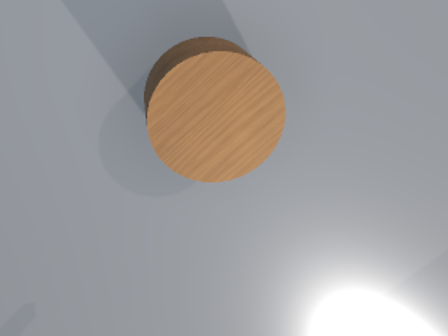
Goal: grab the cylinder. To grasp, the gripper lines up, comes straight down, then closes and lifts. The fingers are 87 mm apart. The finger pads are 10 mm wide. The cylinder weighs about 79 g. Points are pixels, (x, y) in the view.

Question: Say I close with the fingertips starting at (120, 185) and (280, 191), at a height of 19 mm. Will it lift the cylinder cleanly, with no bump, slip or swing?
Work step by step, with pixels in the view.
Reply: Way in: clear.
Between the pads: nothing. They close 10 mm to the side of it.
Answer: No.
